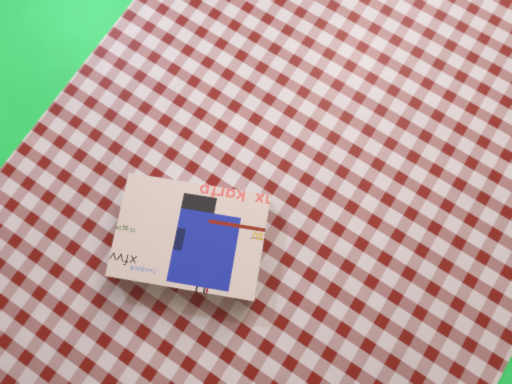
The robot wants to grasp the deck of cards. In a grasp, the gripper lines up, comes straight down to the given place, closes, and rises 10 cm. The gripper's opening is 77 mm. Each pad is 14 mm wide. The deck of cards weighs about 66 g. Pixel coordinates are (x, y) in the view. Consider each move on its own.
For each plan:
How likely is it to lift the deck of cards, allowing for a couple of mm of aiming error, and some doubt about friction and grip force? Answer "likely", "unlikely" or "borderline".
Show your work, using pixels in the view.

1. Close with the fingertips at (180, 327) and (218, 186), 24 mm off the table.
Way in: clear.
Between the pads: nothing. They close 8 mm short of it.
Answer: unlikely

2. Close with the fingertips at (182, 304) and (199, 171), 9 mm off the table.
Way in: clear.
The fingers overlap it by 8 mm from their tips.
Width at the pads: 59 mm
Once gripped, the pads press on it head-on.
Weight: about 66 g
Center of mass: (191, 236), 0 mm horizontally from the middle of where it's gripped
The pads can hold that.
Answer: likely

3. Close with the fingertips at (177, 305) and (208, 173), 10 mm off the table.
Way in: clear.
The fingers overlap it by 6 mm from their tips.
Width at the pads: 59 mm
Once gripped, the pads press on it head-on.
Weight: about 66 g
Center of mass: (191, 236), 2 mm horizontally from the middle of where it's gripped
The pads can hold that.
Answer: likely

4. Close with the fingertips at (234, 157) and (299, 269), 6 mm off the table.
Way in: clear.
The fingers overlap it by 11 mm from their tips.
They meet a corner or a slope.
That's too steep for friction to hold.
Answer: unlikely

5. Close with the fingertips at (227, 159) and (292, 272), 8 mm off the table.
Way in: clear.
The fingers overlap it by 9 mm from their tips.
They meet a corner or a slope.
That's too steep for friction to hold.
Answer: unlikely
